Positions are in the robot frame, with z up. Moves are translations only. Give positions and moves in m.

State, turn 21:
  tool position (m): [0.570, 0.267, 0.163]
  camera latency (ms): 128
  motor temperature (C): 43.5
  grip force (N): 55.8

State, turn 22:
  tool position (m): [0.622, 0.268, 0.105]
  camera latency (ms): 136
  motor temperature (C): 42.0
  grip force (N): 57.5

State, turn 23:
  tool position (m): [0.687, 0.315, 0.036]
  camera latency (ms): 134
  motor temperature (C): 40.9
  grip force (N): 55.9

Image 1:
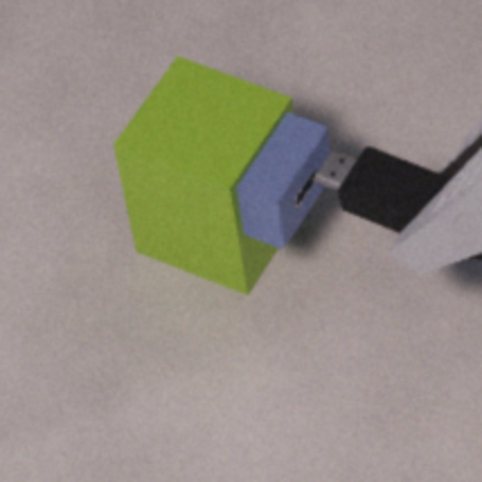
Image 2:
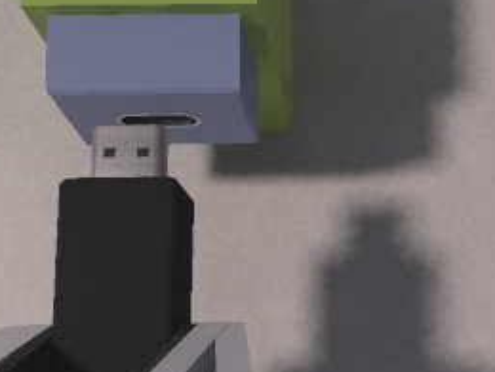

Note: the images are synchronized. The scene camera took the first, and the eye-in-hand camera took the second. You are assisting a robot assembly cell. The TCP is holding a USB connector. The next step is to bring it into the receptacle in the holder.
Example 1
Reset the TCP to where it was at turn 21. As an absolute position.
[0.570, 0.267, 0.163]
